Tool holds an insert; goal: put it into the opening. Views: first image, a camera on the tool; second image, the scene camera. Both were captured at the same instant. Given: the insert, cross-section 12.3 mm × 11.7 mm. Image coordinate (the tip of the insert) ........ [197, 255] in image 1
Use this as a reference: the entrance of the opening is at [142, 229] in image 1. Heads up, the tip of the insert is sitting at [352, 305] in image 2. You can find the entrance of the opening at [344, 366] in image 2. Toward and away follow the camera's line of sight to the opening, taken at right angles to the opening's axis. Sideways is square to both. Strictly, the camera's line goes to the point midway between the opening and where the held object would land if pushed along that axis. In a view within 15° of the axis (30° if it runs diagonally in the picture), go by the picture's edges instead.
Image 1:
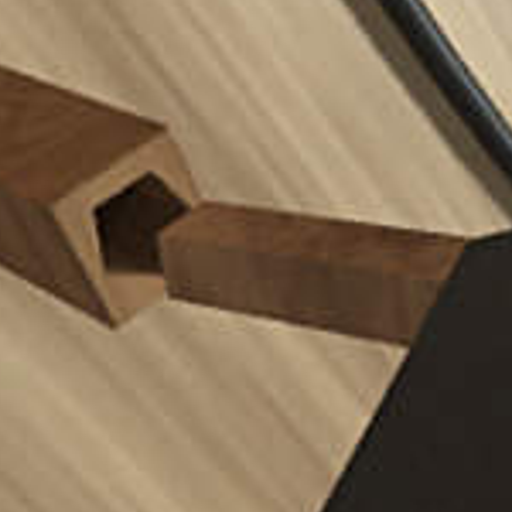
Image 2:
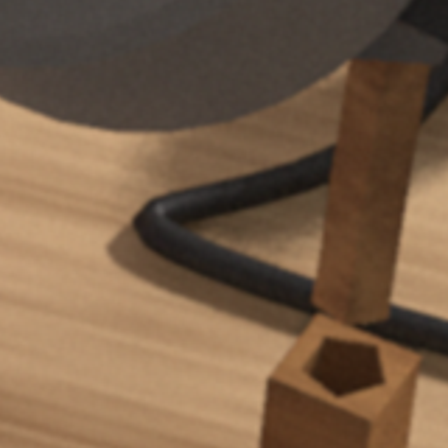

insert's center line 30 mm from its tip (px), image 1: [371, 285]
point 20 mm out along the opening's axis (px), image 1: [227, 268]
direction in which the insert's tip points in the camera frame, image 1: [-0.74, -0.13, 0.66]
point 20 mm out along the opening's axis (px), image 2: [356, 275]
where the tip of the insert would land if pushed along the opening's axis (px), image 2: [344, 366]
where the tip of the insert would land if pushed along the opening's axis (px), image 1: [142, 229]

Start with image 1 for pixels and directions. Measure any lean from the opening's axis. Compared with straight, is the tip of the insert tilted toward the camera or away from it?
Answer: The tip is tilted 3° toward the camera.

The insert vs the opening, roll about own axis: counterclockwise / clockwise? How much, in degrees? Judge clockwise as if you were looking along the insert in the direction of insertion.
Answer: clockwise, 3 deg

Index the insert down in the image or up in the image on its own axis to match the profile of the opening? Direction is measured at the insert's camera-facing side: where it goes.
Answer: down

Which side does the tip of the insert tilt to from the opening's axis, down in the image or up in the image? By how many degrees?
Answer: down, 9 deg

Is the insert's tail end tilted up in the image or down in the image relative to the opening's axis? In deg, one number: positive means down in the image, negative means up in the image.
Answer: -9

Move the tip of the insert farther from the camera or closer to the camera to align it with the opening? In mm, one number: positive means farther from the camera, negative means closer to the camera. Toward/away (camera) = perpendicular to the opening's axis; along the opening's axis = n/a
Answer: 0
